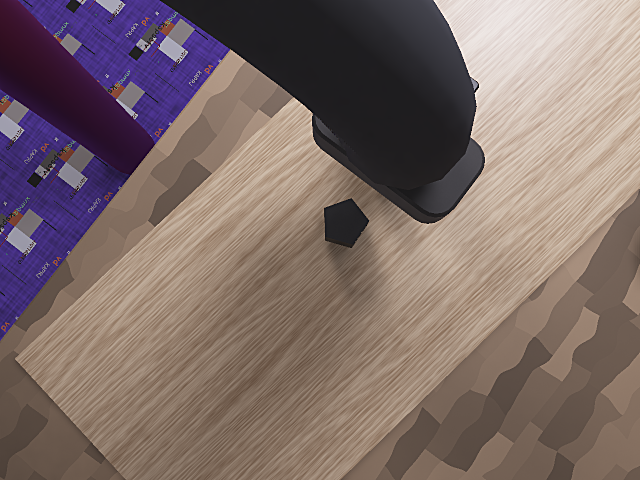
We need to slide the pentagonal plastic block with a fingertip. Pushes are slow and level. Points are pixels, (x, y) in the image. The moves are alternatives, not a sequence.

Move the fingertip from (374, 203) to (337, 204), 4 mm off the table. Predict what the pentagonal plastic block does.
It slides, and turns counterclockwise by about 30° (seen from above).

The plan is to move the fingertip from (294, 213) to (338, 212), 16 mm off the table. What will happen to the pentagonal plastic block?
It slides, and turns clockwise by about 40° (seen from above).

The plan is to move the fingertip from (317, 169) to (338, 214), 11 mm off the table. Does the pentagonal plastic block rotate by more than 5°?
No.
